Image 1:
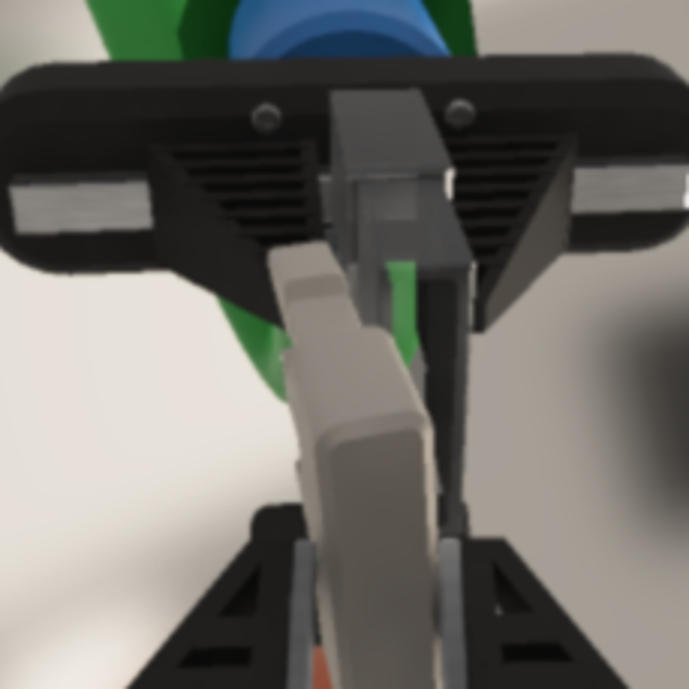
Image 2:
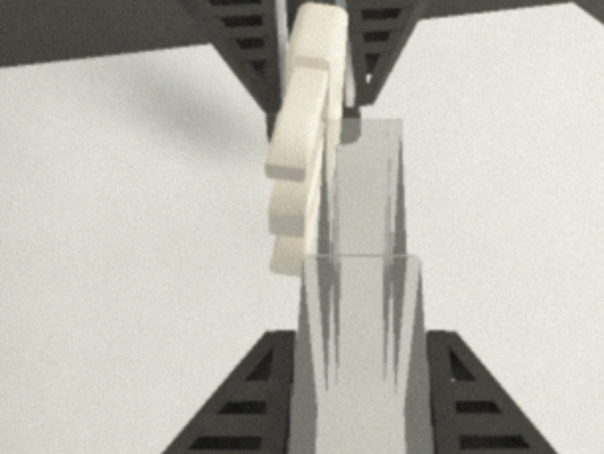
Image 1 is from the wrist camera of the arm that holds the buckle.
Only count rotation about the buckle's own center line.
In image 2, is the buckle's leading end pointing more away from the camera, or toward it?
Toward

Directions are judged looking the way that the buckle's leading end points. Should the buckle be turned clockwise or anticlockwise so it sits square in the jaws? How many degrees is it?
4 degrees clockwise
